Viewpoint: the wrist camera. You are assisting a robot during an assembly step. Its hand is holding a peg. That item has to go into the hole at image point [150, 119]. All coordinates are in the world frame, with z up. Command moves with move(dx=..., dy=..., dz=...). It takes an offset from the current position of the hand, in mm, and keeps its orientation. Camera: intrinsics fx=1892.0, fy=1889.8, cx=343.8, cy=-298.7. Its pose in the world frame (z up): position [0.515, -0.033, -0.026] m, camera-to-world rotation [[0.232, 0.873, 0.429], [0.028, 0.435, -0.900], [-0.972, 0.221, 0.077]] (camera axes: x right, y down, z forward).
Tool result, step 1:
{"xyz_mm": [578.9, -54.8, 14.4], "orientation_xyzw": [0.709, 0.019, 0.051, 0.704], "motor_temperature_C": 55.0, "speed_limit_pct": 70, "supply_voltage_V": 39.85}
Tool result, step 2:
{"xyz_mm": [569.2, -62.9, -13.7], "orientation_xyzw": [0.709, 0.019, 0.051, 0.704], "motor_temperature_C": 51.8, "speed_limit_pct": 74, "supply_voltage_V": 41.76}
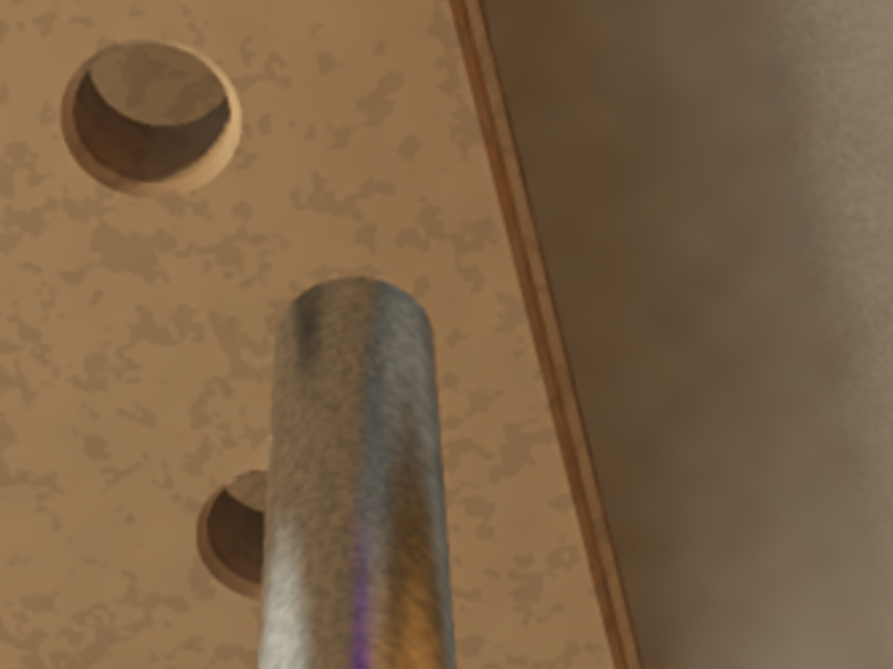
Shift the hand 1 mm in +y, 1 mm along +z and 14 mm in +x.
move(dx=14.0, dy=1.0, dz=1.0)
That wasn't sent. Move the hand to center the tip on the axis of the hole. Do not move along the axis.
move(dx=-7.7, dy=-1.1, dz=7.4)
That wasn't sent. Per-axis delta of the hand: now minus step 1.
[-9.7, -8.1, -28.1]
